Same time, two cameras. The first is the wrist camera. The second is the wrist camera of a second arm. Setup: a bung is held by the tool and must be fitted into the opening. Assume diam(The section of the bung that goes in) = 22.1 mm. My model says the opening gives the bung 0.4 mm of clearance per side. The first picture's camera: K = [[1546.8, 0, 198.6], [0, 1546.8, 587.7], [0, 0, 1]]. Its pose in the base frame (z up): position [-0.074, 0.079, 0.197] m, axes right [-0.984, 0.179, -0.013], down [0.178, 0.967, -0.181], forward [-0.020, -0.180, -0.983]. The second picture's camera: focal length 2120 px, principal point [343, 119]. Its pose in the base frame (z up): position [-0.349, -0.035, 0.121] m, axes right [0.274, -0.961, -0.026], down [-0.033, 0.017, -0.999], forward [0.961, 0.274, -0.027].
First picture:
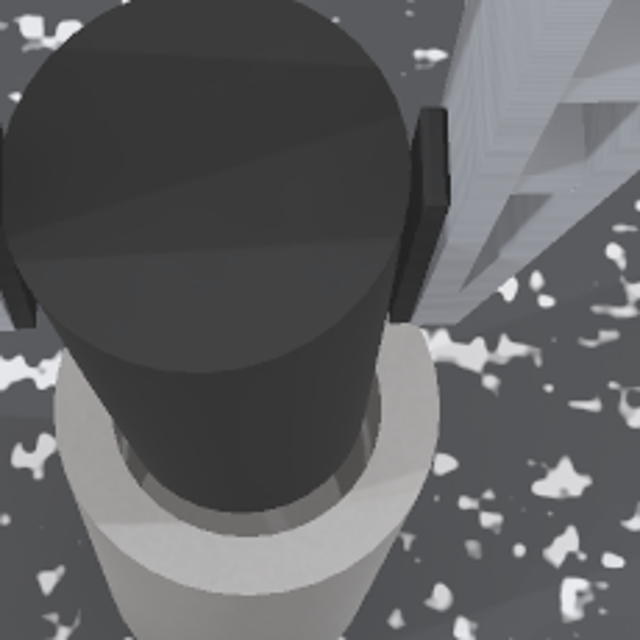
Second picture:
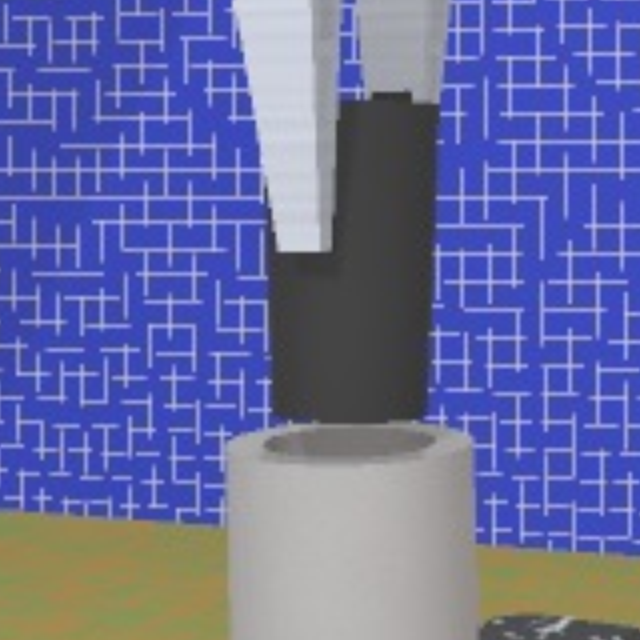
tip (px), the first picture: [243, 392]
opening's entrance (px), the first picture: [246, 405]
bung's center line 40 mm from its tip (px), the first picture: [203, 180]
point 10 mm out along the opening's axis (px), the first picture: [248, 367]
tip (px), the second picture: [349, 415]
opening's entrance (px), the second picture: [349, 441]
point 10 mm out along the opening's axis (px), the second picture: [347, 365]
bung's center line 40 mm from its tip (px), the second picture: [351, 111]
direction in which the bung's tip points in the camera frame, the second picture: [0.00, 1.00, -0.04]
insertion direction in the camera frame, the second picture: [0.03, 1.00, 0.03]
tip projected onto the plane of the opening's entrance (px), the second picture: [350, 441]
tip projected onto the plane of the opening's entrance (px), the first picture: [242, 405]

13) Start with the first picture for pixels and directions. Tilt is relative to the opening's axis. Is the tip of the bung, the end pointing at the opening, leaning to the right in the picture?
Yes

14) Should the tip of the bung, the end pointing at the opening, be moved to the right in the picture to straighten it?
No

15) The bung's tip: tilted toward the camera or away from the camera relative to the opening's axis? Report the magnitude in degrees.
0°

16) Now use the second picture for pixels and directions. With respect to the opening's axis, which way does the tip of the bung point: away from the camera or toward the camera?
toward

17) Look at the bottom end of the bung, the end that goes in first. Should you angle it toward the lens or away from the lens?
away
